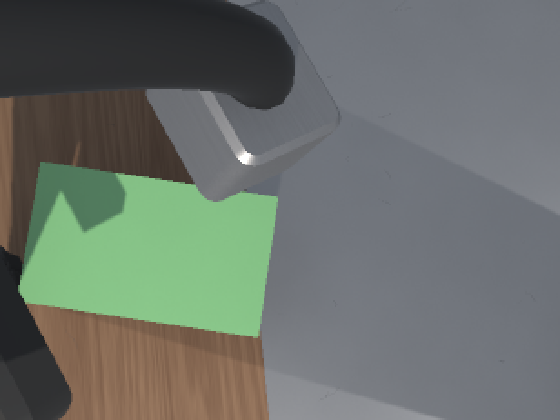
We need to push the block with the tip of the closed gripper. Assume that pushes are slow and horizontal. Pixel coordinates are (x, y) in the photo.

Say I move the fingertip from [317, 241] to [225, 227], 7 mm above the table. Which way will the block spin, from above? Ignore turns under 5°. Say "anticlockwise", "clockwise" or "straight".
anticlockwise

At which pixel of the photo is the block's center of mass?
[153, 256]

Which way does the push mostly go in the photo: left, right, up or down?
left
